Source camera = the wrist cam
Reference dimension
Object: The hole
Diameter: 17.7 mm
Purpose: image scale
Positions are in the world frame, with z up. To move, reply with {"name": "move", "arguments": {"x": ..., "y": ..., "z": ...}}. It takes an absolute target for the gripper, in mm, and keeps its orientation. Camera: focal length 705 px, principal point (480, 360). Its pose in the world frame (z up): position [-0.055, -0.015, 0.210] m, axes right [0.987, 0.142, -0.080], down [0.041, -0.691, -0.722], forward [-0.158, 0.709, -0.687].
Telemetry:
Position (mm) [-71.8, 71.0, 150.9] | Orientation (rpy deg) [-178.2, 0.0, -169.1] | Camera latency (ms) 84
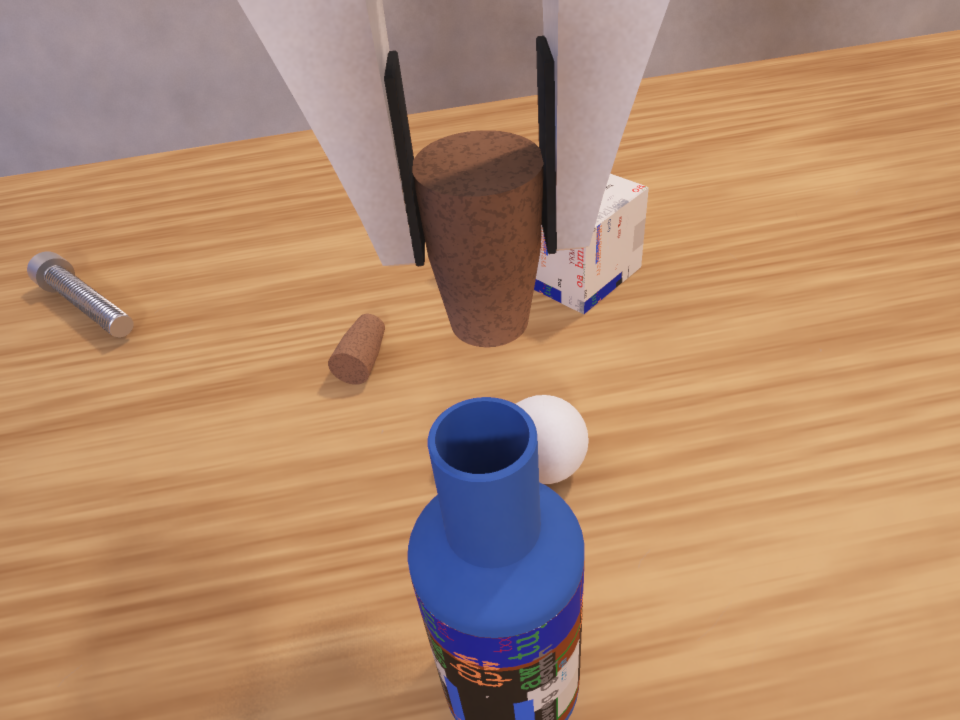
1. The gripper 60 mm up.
{"name": "move", "arguments": {"x": -71.8, "y": 71.0, "z": 210.9}}
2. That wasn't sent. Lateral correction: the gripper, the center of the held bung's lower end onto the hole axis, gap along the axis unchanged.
{"name": "move", "arguments": {"x": -74.6, "y": 68.0, "z": 150.9}}
